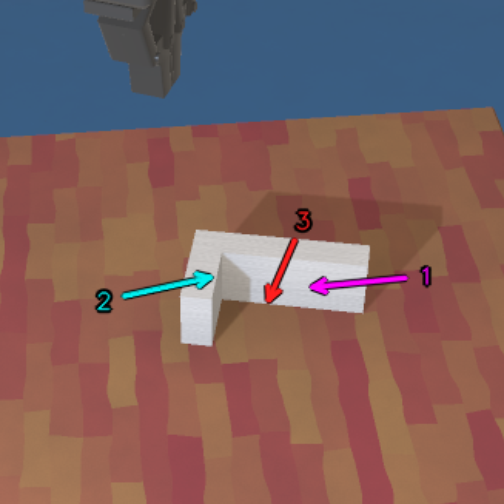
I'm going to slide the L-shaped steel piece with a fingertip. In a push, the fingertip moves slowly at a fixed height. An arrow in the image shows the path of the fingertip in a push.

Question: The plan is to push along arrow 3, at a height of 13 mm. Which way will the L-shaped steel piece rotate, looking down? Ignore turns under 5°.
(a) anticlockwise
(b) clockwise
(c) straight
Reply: b
